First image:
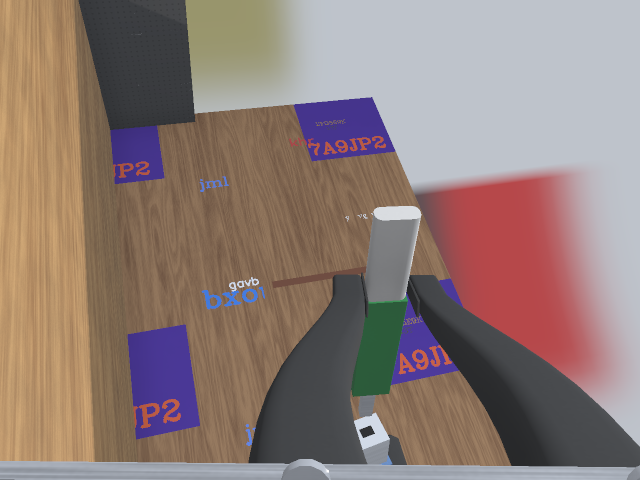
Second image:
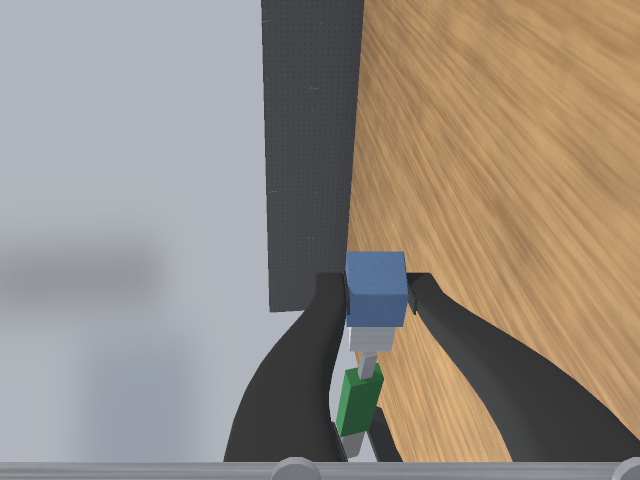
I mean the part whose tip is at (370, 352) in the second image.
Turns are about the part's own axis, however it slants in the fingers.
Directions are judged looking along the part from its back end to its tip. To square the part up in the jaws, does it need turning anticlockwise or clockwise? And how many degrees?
clockwise, 8 degrees
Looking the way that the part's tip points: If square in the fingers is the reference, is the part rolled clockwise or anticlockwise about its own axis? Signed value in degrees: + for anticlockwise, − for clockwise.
8
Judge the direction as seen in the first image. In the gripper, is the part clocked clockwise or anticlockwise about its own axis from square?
anticlockwise
